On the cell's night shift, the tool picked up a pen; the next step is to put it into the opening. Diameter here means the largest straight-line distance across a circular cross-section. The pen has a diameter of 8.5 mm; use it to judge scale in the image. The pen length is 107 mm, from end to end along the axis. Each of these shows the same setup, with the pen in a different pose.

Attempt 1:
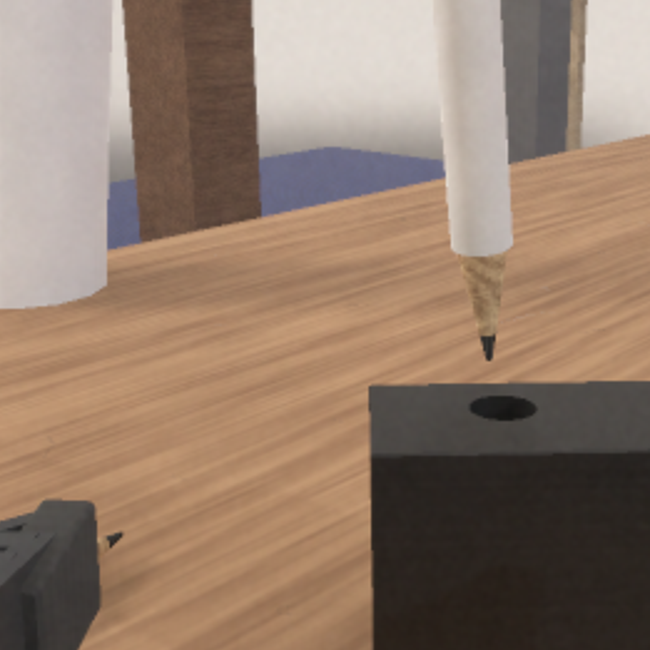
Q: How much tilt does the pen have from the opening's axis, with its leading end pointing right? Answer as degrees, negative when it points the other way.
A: 4

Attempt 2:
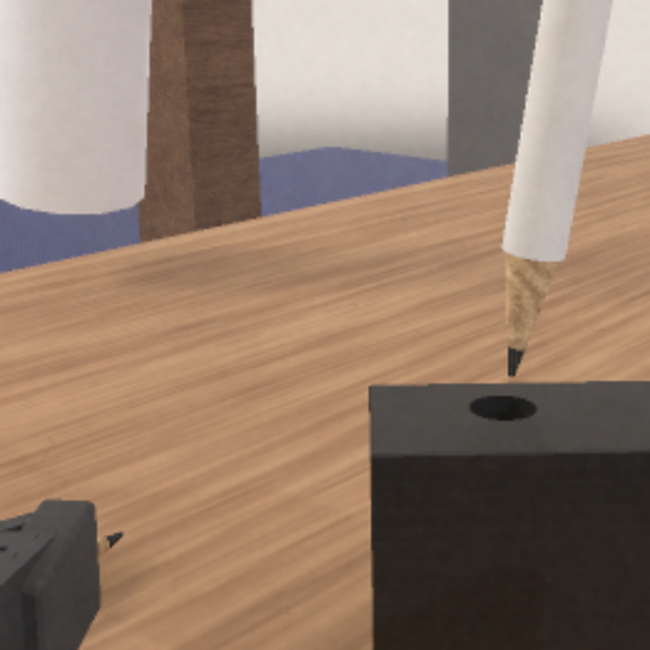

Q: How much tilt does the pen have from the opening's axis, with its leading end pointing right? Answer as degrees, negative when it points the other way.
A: -8

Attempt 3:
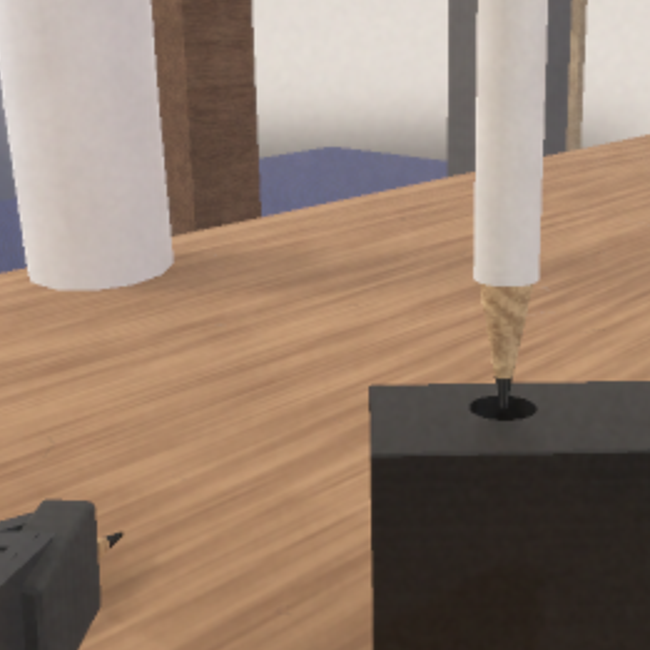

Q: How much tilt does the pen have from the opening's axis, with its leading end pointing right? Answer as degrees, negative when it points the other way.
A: 0

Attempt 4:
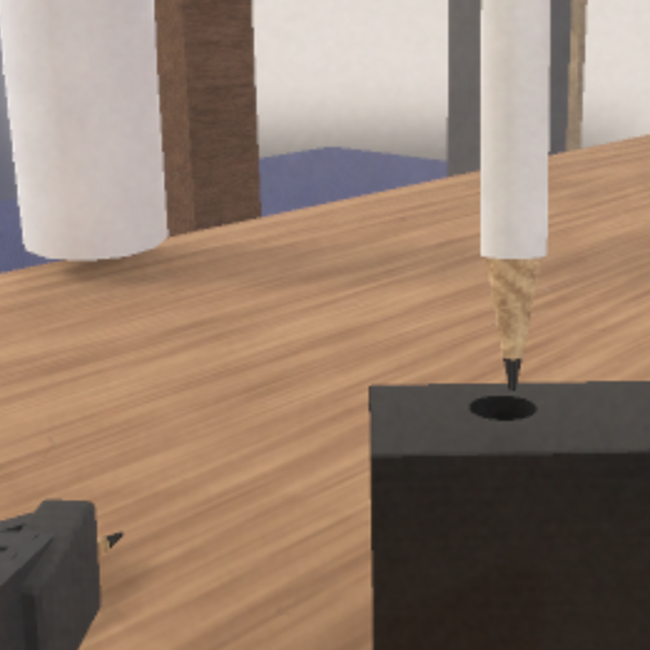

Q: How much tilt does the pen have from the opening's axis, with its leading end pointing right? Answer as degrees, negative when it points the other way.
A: 1

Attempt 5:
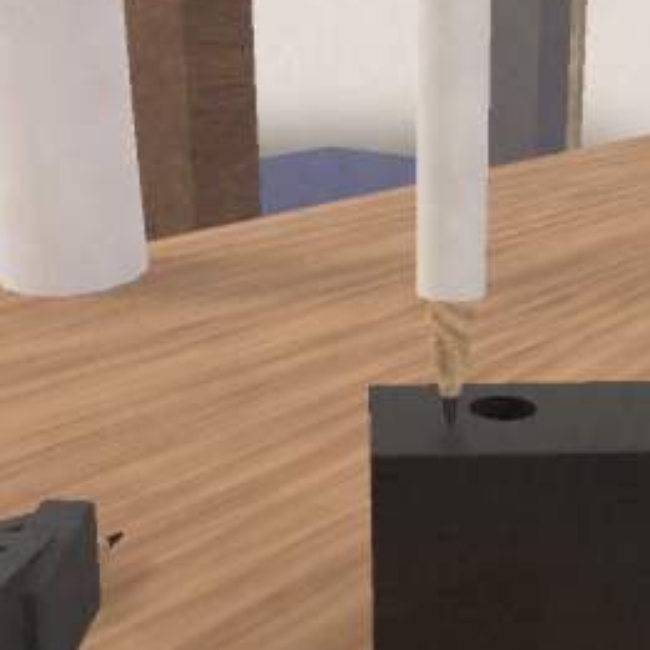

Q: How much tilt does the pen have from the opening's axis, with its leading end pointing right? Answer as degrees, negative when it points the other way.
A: 0
